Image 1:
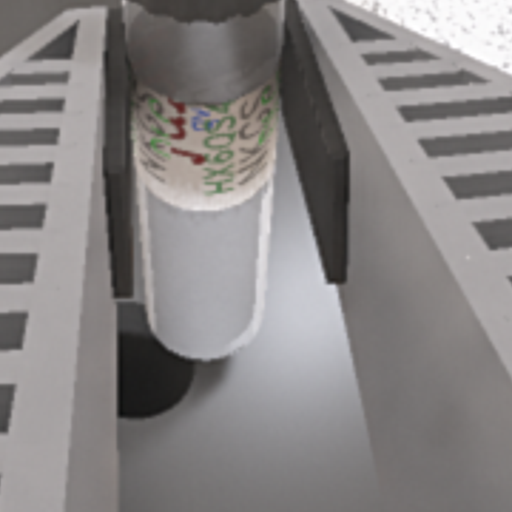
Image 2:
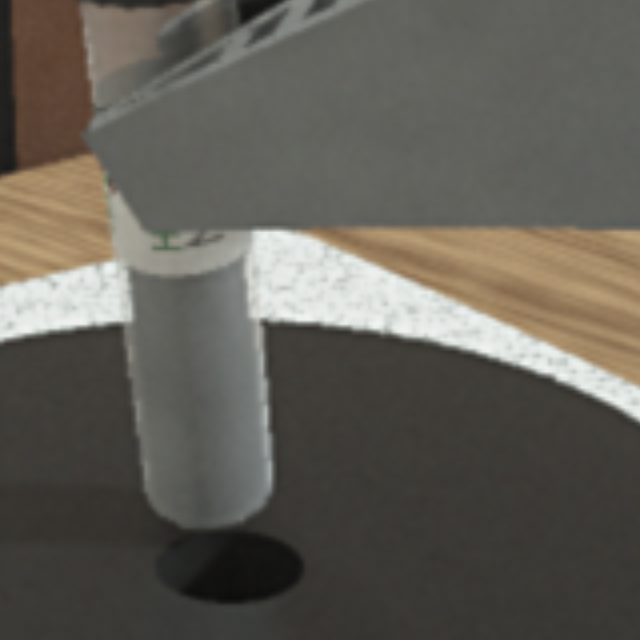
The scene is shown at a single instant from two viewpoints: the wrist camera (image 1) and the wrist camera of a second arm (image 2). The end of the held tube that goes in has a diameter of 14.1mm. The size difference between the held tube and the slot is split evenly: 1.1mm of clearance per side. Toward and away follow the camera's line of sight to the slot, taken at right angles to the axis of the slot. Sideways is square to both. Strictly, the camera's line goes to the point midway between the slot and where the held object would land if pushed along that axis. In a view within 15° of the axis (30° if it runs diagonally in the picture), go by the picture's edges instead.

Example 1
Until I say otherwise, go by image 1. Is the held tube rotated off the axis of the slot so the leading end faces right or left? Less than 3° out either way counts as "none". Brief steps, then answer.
Leading end at (205, 311)
50 mm back along its center line: (204, 49)
If it were straight, that would be at (335, 54)
The difference has a component of 120.8 px left
At about 10.92 px/mm, that's 120.8 / 10.92 = 11.1 mm
Its upper end leans asin(11.1 / 50) = 13° that way, so its leading end points right
=> Right
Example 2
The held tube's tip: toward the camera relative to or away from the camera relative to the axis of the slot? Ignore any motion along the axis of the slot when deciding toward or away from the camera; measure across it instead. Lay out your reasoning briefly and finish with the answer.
Image 1: leading end at (205, 311), slot at (129, 358)
Image 2: leading end at (210, 492), slot at (229, 565)
Let g be the gap along the axis, d the offset away from image 1's camera, and s the offset to the right in image 1
s ≈ 5.7 mm
In image 1 it looks 9.0 mm out along the axis: 0.47 g + 0.88 d - 0.03 s = 9.0
In image 2 it looks 8.3 mm out along the axis: 0.87 g + 0.34 d + 0.37 s = 8.3
Solving: g = 3.8 mm, d = 8.4 mm
=> Away
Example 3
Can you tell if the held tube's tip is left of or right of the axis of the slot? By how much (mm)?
Right, 5.7 mm
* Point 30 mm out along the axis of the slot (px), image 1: (186, 232)
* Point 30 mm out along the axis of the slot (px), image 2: (232, 307)
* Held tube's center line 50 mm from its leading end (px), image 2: (168, 96)
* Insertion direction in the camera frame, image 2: [-0.01, 0.82, 0.57]
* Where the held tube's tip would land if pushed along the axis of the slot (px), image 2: (209, 522)
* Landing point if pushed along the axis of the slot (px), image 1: (197, 326)
